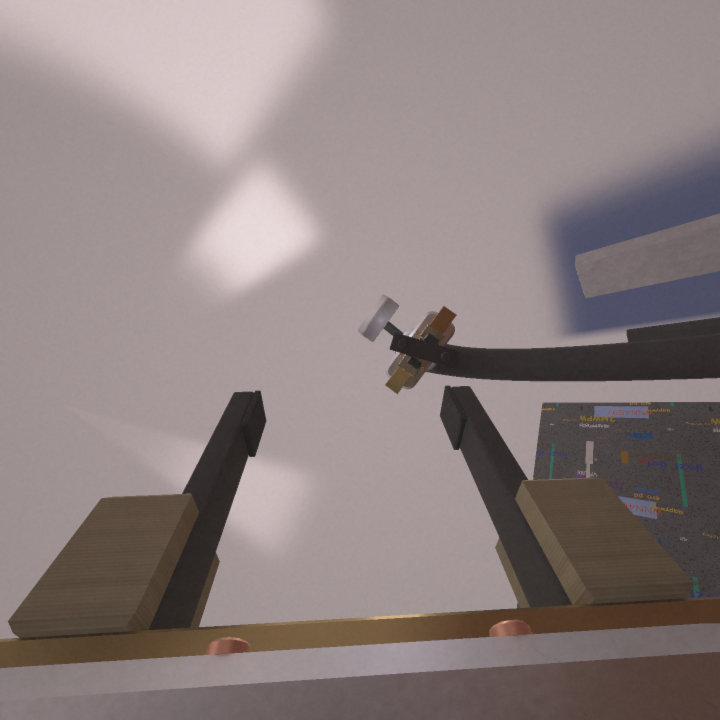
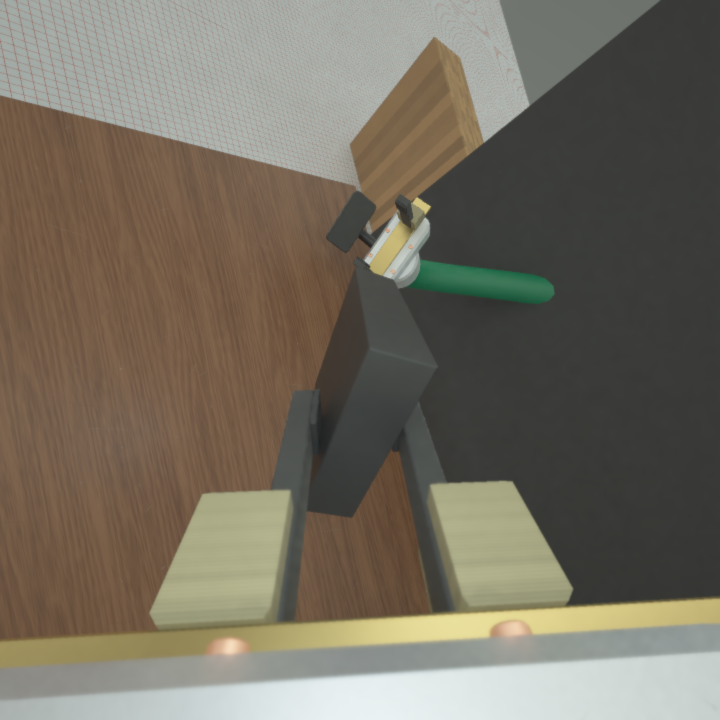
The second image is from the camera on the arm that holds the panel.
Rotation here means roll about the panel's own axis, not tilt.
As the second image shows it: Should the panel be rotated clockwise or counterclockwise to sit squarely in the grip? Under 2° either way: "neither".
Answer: Counterclockwise

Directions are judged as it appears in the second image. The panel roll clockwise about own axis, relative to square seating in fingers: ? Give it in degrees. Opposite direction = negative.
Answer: 19

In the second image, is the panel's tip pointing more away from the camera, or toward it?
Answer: Away
